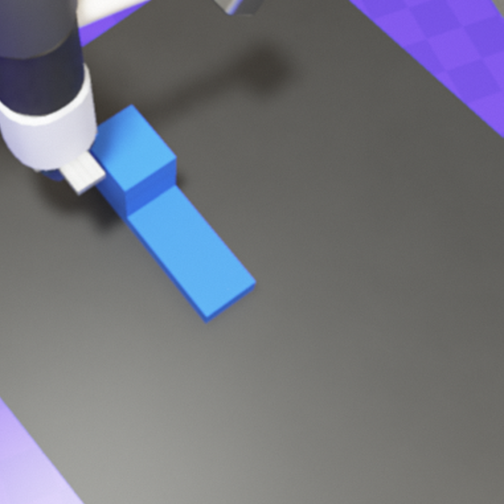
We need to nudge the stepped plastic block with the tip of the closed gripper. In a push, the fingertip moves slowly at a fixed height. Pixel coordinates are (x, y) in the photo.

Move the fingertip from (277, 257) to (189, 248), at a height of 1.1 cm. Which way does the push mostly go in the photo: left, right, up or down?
left

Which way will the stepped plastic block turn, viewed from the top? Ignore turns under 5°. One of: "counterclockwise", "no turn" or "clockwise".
clockwise
